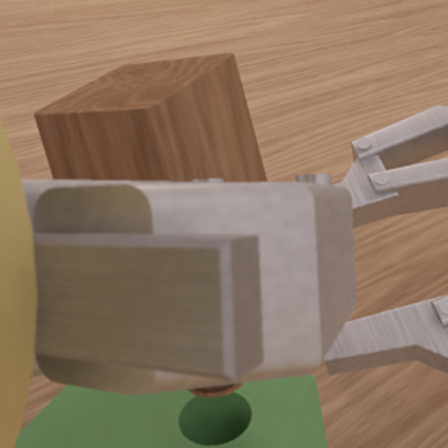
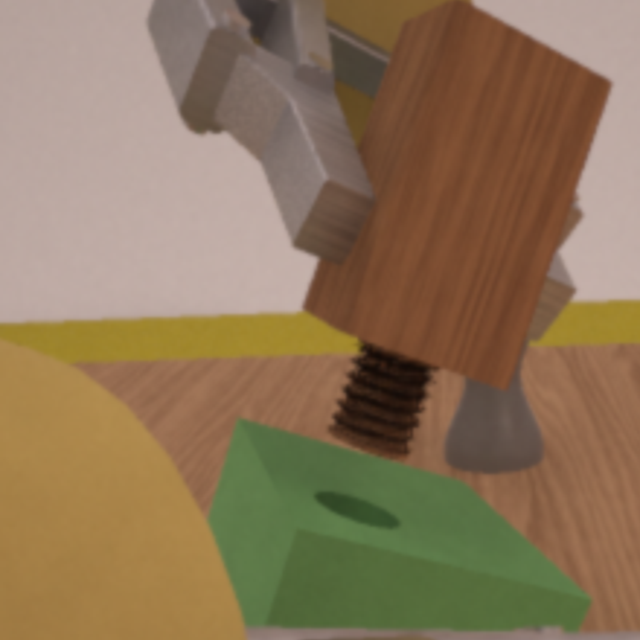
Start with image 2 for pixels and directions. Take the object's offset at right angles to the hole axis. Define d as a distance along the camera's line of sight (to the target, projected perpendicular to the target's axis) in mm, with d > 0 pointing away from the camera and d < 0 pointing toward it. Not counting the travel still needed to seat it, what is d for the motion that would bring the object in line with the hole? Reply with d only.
1.7
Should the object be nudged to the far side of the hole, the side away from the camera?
Yes
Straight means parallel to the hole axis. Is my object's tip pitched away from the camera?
No.
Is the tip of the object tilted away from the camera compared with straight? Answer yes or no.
no
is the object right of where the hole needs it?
no
